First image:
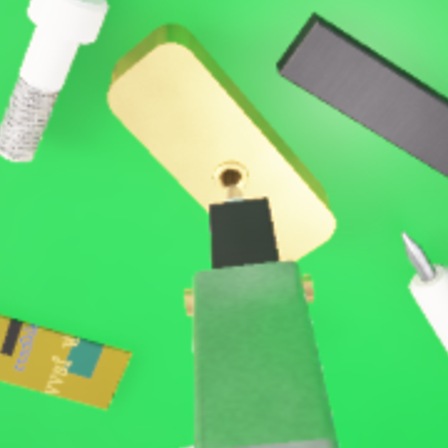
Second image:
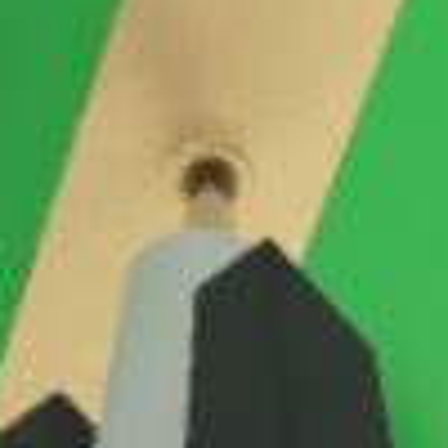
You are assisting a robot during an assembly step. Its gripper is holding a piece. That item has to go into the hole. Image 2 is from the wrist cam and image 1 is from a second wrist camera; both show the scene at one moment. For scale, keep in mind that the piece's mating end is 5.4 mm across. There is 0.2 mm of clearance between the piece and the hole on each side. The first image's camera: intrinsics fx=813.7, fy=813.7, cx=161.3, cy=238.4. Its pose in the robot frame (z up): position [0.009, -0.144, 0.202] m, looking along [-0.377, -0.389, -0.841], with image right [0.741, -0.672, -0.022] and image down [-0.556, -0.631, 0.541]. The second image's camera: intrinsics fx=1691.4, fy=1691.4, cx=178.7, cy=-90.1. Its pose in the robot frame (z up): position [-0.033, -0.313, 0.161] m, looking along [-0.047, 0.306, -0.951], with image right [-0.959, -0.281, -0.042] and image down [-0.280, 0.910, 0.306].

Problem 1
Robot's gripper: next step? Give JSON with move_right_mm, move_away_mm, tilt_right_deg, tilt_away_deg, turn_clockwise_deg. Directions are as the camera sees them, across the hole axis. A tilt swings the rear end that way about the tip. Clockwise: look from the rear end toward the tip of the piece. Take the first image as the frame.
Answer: {"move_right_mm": -0.4, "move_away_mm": -0.8, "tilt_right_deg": 0, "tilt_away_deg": 2, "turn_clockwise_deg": 0}
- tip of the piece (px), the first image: (233, 183)
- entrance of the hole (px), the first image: (231, 179)
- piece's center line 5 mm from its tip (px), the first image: (234, 192)
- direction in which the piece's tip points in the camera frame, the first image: [0.03, -0.52, 0.85]
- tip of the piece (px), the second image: (211, 184)
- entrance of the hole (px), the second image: (208, 186)
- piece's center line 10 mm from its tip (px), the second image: (206, 233)
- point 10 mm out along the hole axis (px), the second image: (205, 233)
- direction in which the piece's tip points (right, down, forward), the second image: [0.06, -0.32, 0.94]
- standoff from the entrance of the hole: 1.1 mm
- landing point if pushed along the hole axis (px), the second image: (211, 179)
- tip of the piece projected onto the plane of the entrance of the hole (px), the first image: (232, 181)
